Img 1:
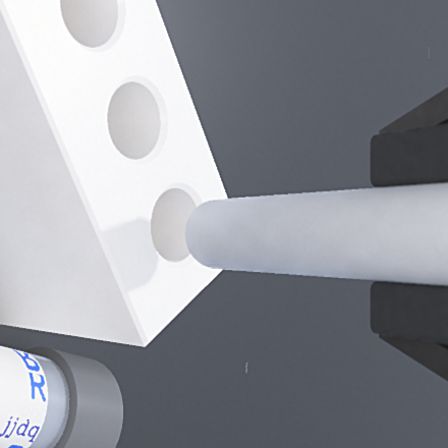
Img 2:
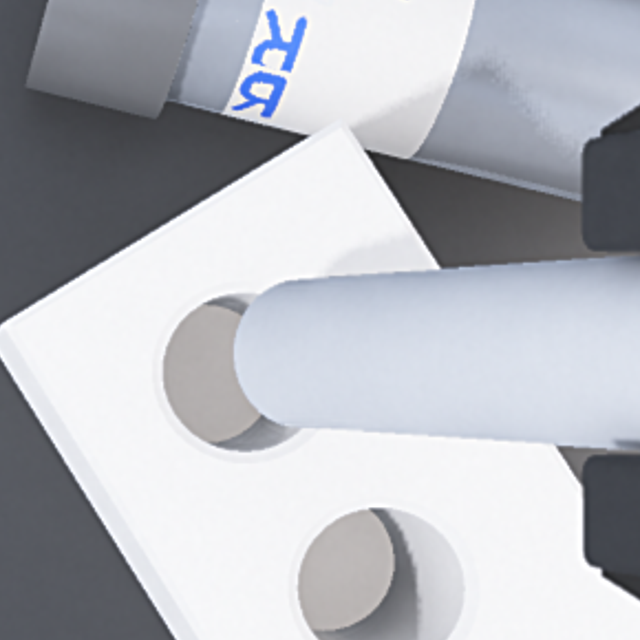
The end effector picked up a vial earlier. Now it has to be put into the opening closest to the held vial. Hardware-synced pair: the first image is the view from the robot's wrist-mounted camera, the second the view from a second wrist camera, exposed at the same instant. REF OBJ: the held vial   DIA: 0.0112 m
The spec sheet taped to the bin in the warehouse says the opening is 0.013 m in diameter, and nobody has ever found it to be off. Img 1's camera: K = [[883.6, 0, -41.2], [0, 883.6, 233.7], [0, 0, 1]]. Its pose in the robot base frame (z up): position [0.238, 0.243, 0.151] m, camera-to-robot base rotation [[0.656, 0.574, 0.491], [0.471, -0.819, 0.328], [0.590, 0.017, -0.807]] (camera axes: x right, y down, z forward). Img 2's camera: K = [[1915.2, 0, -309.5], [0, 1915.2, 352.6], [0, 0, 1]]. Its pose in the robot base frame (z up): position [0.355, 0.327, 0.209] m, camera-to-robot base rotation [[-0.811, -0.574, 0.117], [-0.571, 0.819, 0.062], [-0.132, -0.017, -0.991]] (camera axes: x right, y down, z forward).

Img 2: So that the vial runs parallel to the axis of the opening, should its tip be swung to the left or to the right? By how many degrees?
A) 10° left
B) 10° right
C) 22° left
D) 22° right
D
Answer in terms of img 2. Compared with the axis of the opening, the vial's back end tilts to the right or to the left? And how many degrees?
22° right
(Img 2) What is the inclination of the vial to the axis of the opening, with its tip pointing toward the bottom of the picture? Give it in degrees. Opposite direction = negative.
-1
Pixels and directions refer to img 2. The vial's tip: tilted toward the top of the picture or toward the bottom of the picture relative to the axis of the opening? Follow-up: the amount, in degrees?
1° up
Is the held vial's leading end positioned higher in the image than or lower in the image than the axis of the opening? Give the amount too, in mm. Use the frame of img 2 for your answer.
1.4 mm higher
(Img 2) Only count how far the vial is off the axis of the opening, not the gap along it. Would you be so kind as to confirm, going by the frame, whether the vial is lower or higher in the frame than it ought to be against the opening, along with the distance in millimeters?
Higher, 1.4 mm
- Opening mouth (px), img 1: [179, 225]
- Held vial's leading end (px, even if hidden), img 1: [213, 234]
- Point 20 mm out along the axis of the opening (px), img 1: [282, 226]
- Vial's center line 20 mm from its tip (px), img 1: [287, 234]
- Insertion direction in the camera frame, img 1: [-0.59, -0.02, 0.81]
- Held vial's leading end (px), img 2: [293, 353]
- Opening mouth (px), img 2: [245, 372]
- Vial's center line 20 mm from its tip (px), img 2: [461, 353]
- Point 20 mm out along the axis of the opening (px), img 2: [289, 370]
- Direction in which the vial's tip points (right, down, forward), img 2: [-0.25, 0.00, 0.97]
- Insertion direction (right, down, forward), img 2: [0.13, 0.02, 0.99]
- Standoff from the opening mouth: 8.8 mm
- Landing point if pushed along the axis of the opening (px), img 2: [274, 354]
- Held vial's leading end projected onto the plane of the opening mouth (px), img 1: [170, 233]
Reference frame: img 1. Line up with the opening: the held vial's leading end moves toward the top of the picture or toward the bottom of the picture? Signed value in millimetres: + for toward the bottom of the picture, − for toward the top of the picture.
-1.4
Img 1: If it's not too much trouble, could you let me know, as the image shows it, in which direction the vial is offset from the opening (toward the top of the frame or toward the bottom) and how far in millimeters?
Toward the bottom of the frame, 1.4 mm
